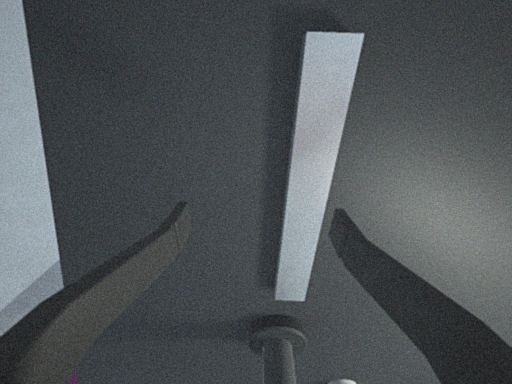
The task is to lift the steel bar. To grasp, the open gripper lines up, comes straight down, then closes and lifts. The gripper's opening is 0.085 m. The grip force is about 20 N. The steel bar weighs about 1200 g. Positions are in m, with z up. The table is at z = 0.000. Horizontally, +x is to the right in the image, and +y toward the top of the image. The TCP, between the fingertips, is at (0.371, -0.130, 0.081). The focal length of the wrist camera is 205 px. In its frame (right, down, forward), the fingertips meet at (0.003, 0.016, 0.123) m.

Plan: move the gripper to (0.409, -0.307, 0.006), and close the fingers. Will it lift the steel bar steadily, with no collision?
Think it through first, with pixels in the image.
Open fingertips: (255, 294) and (319, 297)
Their height above the table: 0.006 m
Way in: clear.
The fingers overlap it by 0.009 m from their tips.
Width at the pads: 0.036 m
Once gripped, the pads press on it head-on.
Weight: about 1200 g
Center of mass: (303, 206), 0.135 m horizontally from the middle of where it's gripped
That's more twist than the pads can resist.
Answer: No.

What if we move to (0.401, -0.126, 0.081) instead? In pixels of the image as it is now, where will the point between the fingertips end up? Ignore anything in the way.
(312, 213)
